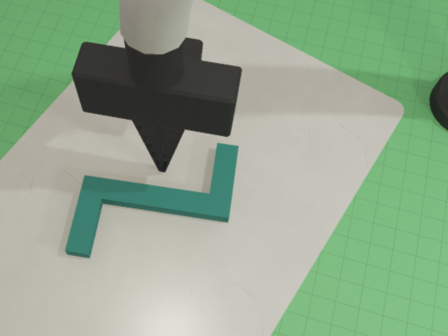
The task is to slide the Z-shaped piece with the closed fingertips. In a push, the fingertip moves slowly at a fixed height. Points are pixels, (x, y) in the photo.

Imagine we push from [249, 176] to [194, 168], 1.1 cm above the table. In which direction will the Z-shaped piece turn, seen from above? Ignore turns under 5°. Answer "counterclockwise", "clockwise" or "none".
counterclockwise
